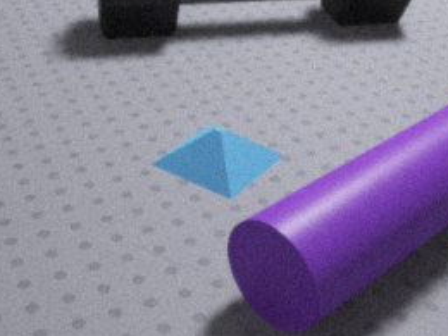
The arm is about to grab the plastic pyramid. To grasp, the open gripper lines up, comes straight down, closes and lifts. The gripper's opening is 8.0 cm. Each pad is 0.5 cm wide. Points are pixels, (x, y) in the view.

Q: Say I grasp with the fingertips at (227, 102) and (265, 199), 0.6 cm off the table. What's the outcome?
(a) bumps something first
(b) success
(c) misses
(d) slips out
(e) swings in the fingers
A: d
